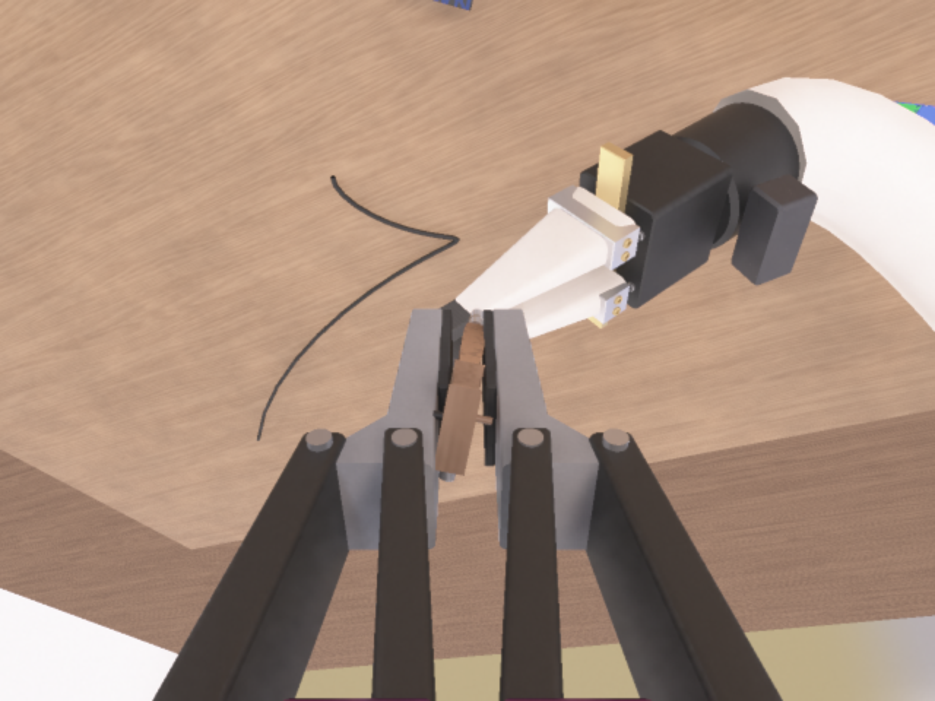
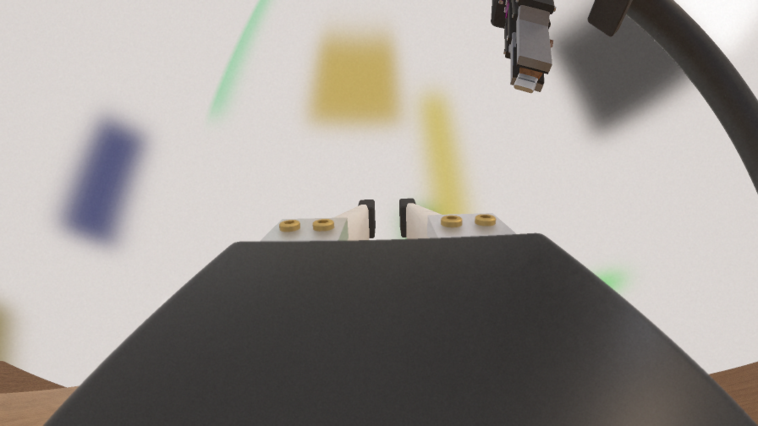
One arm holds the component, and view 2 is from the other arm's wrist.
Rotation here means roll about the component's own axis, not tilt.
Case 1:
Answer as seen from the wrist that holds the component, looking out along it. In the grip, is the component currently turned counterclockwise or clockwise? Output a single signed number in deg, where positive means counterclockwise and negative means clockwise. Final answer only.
-11
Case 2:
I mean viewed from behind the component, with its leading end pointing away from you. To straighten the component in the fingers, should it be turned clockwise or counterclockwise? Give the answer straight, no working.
Counterclockwise
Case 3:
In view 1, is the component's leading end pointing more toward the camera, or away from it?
Away
